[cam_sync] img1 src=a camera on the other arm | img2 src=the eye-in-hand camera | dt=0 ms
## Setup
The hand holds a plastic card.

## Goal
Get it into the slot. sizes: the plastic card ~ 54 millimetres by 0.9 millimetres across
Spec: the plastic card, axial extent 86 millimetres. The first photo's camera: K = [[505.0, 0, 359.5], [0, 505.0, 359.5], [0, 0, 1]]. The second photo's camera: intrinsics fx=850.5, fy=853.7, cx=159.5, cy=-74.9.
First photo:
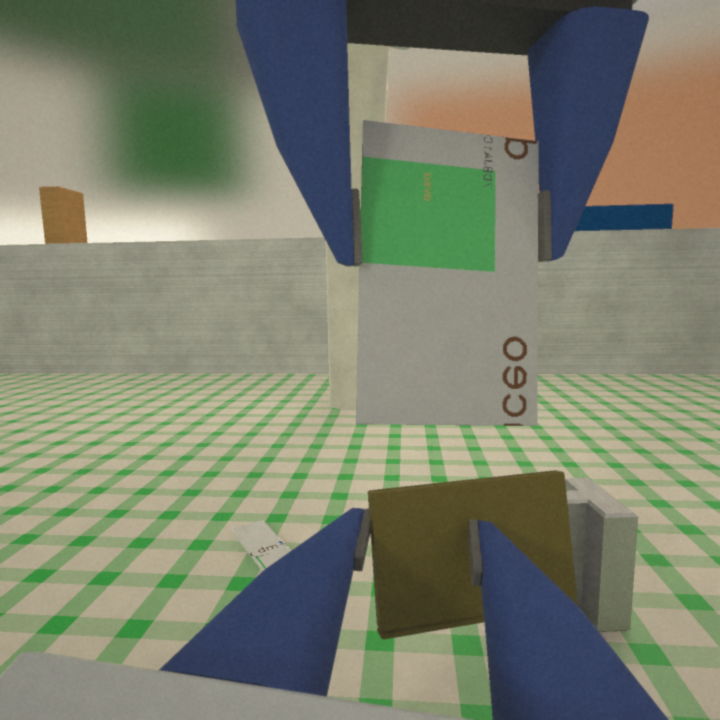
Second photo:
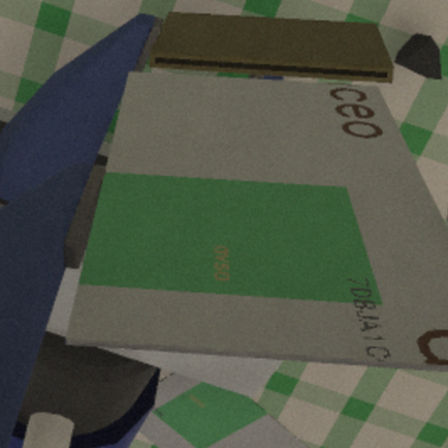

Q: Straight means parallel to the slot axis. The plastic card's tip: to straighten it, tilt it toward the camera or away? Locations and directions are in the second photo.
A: Away, by 3°.
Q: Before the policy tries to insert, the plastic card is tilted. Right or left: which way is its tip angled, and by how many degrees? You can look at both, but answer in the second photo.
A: Left, 5 degrees
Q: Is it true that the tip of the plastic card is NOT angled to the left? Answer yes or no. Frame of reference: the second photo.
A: no
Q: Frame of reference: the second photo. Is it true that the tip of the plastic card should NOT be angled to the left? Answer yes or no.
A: yes
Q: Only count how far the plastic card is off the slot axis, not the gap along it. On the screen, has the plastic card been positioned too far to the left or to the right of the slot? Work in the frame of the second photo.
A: It has been positioned too far to the left.
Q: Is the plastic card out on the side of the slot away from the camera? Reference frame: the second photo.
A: No
